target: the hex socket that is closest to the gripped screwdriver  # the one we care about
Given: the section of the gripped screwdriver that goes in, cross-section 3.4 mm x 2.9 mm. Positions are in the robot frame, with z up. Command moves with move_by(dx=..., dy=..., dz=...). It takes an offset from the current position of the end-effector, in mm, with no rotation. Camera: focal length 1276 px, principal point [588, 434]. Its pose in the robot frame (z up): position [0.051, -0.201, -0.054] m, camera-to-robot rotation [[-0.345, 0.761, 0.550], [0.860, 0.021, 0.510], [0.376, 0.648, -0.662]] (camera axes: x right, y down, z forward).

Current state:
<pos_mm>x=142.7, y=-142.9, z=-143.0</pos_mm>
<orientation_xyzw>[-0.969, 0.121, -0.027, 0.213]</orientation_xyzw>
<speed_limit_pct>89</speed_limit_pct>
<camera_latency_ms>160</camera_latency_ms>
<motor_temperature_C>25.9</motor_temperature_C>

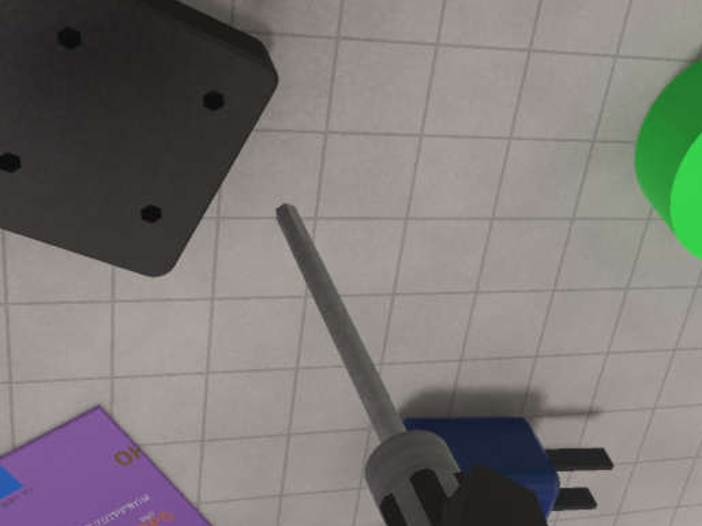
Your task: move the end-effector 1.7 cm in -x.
move_by(dx=-17.0, dy=0.0, dz=0.0)

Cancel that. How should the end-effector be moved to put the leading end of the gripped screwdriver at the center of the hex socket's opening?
move_by(dx=-0.1, dy=-4.7, dz=-33.4)
